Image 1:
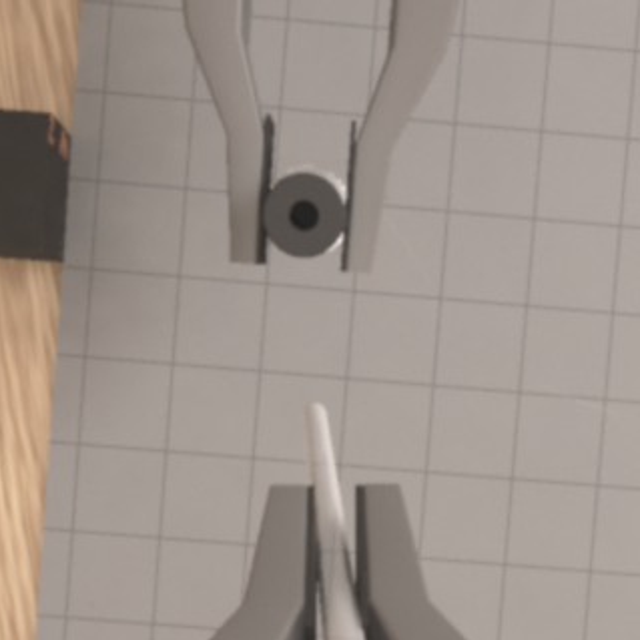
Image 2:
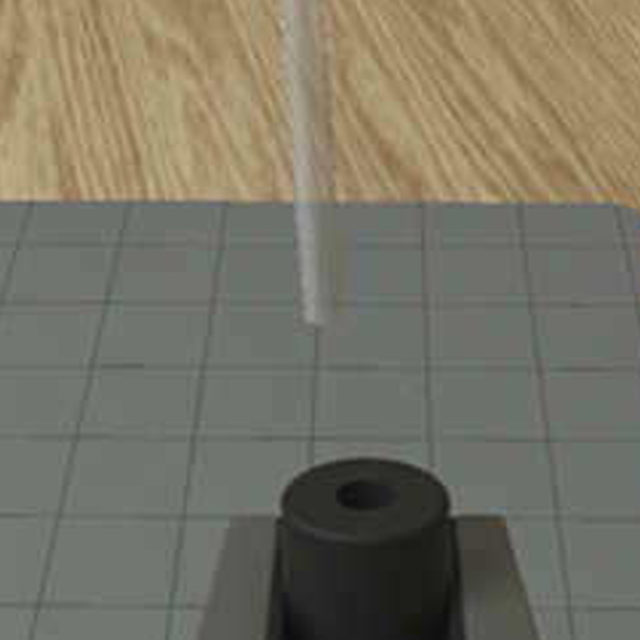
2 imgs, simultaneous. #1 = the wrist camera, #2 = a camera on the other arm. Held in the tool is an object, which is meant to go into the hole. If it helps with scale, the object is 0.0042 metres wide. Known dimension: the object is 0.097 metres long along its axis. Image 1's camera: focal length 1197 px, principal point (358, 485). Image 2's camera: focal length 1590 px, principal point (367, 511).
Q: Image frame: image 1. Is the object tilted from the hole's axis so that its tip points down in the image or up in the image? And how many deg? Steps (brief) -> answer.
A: Tip at (313, 414)
50 mm back along its center line: (326, 509)
If it were straight, that would be at (308, 484)
The difference has a component of 25.0 px down in the image
At about 7.16 px/mm, that's 25.0 / 7.16 = 3.5 mm
Its tail end leans asin(3.5 / 50) = 4° that way, so its tip points up in the image
Answer: 4 degrees up
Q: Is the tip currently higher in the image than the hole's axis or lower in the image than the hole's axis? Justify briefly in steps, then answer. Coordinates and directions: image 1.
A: Tip at (313, 414), hole at (304, 215)
Gap along the axis ≈ 2.0 mm
Pushed straight in, it lands at (314, 412)
Its miss has a component of 196.5 px down in the image
Scale that way ≈ 5.8 px/mm
Offset = 196.5 / 5.8 = 33.9 mm
Answer: Lower
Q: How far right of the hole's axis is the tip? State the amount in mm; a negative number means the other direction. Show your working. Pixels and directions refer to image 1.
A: Tip at (313, 414), hole at (304, 215)
Gap along the axis ≈ 2.0 mm
Pushed straight in, it lands at (314, 412)
Its miss has a component of 8.0 px right
Scale that way ≈ 5.78 px/mm
Offset = 8.0 / 5.78 = 1.4 mm
Answer: 1.4
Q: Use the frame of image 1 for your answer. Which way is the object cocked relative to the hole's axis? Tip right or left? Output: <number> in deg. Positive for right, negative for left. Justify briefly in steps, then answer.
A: Tip at (313, 414)
50 mm back along its center line: (326, 509)
If it were straight, that would be at (308, 484)
The difference has a component of 17.6 px right
At about 7.41 px/mm, that's 17.6 / 7.41 = 2.4 mm
Its tail end leans asin(2.4 / 50) = 3° that way, so its tip points left
Answer: -3
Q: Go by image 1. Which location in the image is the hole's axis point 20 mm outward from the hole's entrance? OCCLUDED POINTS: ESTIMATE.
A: (301, 219)
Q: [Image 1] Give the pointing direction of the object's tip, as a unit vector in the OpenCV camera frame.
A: [-0.07, -0.31, 0.95]
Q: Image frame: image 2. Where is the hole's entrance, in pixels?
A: (365, 494)
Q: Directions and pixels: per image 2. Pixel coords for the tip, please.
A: (325, 316)
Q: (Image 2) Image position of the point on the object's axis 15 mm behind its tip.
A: (314, 170)
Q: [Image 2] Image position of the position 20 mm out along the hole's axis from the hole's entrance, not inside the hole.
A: (362, 269)
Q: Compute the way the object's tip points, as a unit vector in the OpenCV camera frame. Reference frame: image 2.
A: [0.06, 0.90, 0.44]
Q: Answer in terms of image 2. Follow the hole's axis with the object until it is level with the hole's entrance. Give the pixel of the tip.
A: (325, 334)
